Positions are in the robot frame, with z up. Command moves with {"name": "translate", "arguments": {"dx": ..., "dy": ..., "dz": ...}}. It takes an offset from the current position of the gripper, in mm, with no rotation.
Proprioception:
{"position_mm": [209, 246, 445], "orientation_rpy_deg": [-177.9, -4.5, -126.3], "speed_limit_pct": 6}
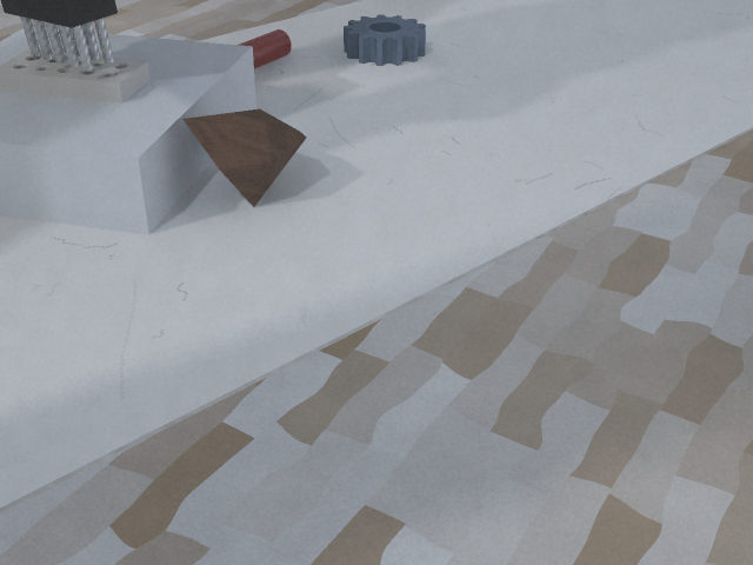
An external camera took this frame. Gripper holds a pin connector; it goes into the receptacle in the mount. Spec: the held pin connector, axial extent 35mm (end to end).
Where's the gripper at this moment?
[209, 246, 445]
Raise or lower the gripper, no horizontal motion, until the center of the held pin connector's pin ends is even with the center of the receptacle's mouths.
{"name": "translate", "arguments": {"dx": 0, "dy": 0, "dz": -2}}
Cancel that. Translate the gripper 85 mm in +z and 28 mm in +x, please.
{"name": "translate", "arguments": {"dx": 28, "dy": 0, "dz": 85}}
